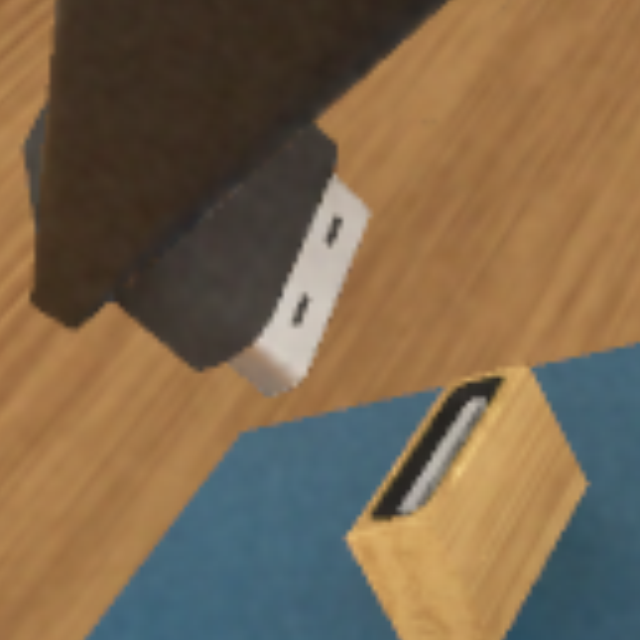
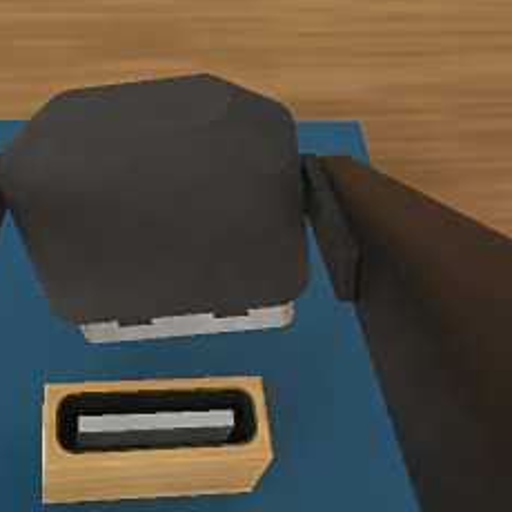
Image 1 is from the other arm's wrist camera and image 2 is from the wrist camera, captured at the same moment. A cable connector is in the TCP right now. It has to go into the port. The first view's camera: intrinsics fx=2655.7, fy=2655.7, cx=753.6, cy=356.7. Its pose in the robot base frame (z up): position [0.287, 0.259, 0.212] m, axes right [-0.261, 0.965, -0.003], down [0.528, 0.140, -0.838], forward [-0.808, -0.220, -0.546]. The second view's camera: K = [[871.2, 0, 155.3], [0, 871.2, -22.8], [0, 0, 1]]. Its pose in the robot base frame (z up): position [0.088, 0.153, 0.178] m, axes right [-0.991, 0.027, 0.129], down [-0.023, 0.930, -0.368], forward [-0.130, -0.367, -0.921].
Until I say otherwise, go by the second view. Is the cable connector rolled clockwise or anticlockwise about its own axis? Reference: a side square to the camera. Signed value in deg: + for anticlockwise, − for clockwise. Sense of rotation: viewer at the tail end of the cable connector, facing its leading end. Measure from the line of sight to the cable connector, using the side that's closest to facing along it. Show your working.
Across its leading end, its midline runs from [84, 322] to [292, 303]
Square to the camera, that would run from [84, 341] to [287, 284]
So it's rolled about 12° clockwise
Final answer: -12
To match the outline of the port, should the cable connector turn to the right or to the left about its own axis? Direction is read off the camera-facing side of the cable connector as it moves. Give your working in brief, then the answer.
Across its leading end, its midline runs from [84, 322] to [292, 303]
Matched to the port, that would run from [84, 329] to [291, 295]
So it's rolled about 5° to the left
Final answer: Right
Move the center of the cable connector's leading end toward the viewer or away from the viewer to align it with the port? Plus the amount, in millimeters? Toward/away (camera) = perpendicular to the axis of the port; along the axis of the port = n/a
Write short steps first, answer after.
The second view: leading end at [187, 312], port at [157, 419]
The first view: leading end at [319, 301], port at [438, 446]
Let g be the gap along the axis, d the offset away from the second view's camera, and s the offset to the right in the second view
s ≈ -0.6 mm
In the second view it looks 12.4 mm out along the axis: 0.32 g + 0.95 d + 0.01 s = 12.4
In the first view it looks 19.5 mm out along the axis: 0.92 g + 0.34 d + 0.21 s = 19.5
Solving: g = 18.9 mm, d = 6.7 mm
Final answer: Toward, 6.7 mm
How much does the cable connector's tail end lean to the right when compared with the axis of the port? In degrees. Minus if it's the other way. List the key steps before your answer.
Leading end at [187, 312]
30 mm back along its center line: [144, 144]
If it were straight, that would be at [227, 185]
The difference has a component of 93.6 px to the left
At about 9.77 px/mm, that's 93.6 / 9.77 = 9.6 mm
Its tail end leans asin(9.6 / 30) = 19° that way, so its leading end points to the right
Final answer: -19
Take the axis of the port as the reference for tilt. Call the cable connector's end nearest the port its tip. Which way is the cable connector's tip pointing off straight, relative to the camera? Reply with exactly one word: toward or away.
toward
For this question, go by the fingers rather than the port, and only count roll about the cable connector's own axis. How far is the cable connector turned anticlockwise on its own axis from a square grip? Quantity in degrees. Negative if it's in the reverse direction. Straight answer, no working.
-1
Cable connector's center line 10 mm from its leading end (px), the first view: [254, 242]
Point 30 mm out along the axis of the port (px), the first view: [315, 208]
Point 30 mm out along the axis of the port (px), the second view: [187, 327]
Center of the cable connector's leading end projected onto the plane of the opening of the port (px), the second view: [168, 370]
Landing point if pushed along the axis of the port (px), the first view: [396, 446]
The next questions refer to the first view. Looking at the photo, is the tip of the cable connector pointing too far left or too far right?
It's pointing too far right.
